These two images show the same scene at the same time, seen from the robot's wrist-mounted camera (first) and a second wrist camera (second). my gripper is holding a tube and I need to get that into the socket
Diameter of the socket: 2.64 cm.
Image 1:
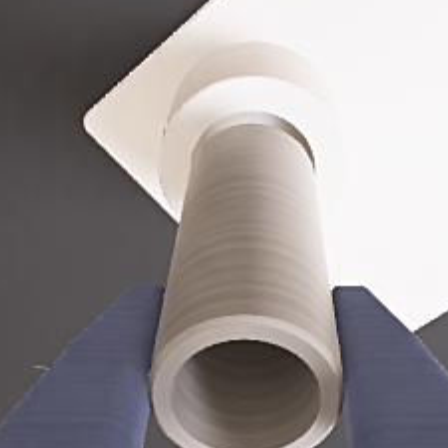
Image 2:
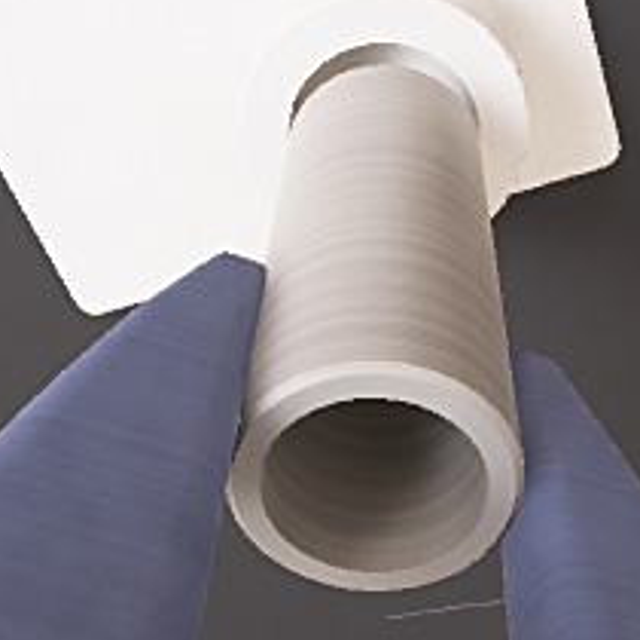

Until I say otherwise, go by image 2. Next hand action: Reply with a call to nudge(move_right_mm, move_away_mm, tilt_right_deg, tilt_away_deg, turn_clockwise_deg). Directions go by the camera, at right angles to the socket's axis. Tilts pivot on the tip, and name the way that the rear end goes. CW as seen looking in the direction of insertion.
nudge(-0.1, -0.2, 0, 0, 0)
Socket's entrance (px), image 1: (252, 171)
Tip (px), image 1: (251, 184)
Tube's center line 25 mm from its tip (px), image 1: (249, 245)
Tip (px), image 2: (383, 157)
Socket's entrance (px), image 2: (384, 135)
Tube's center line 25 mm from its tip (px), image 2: (381, 251)
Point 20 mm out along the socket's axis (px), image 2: (381, 203)
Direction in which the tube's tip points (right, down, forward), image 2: [0.02, -0.54, 0.84]
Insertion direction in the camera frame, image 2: [0.02, -0.54, 0.84]
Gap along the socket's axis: 0.64 cm
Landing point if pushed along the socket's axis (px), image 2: (384, 137)
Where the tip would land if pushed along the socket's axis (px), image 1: (252, 171)

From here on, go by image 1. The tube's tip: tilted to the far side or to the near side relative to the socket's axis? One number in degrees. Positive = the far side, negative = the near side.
0
